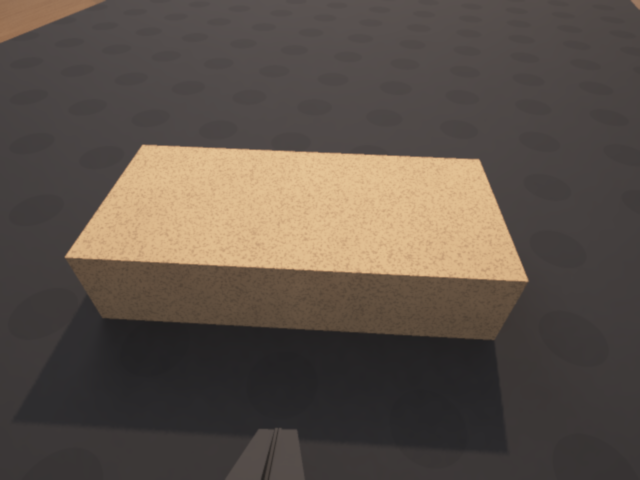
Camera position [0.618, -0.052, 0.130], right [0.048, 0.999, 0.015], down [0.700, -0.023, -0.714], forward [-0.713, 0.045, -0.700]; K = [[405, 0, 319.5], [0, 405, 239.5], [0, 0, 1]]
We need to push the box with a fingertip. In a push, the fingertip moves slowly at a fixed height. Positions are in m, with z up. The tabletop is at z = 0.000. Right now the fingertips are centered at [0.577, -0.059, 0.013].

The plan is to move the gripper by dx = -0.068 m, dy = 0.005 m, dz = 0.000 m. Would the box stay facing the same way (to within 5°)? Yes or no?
Yes
